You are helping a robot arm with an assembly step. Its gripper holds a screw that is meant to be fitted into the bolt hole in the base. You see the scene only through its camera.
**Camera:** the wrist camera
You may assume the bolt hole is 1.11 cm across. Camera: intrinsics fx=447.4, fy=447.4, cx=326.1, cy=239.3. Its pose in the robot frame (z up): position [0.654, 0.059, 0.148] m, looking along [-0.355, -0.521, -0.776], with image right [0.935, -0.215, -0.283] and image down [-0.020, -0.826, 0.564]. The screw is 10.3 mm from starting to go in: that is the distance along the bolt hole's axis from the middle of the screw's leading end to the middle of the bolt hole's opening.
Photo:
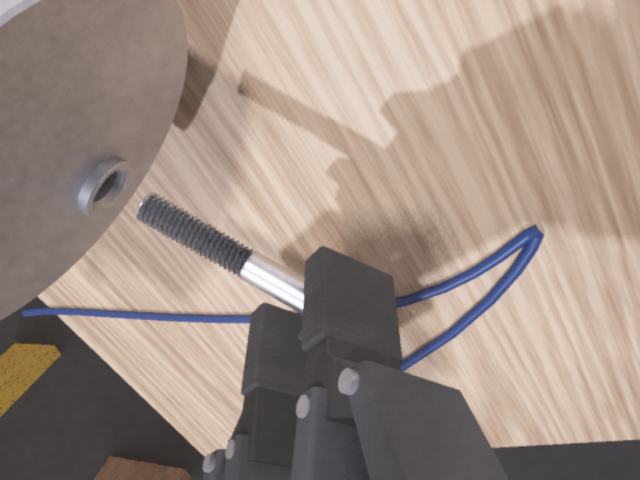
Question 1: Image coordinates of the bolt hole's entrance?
(110,189)
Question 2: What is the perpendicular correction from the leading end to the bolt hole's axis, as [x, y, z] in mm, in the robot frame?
[0.1, 0.1, 2.1]
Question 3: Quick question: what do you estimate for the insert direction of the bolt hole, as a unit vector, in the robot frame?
[-0.74, 0.67, 0.00]
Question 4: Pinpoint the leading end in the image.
(145,205)
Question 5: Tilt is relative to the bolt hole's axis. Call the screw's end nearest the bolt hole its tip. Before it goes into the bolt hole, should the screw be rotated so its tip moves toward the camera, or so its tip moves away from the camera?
It should be rotated so its tip moves toward the camera.
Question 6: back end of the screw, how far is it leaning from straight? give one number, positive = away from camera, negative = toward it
-4°
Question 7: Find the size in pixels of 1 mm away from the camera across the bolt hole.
1.3
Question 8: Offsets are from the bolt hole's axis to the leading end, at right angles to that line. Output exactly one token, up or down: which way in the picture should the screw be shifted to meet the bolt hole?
down
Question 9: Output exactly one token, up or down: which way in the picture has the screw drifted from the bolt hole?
up
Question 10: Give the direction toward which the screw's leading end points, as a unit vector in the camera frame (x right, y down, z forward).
[-0.87, -0.50, -0.02]
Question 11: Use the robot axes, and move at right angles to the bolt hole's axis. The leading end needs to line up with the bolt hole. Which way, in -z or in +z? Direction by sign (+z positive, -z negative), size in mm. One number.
2.1
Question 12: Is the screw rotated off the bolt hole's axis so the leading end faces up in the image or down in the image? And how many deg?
down, 2°
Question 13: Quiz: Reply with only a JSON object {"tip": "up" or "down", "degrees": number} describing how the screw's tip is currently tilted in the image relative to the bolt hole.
{"tip": "down", "degrees": 2}
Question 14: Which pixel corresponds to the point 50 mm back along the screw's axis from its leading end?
(291,289)
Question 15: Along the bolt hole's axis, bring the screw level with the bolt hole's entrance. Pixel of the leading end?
(115,186)
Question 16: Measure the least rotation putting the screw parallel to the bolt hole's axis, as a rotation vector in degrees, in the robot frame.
[1, 1, -5]
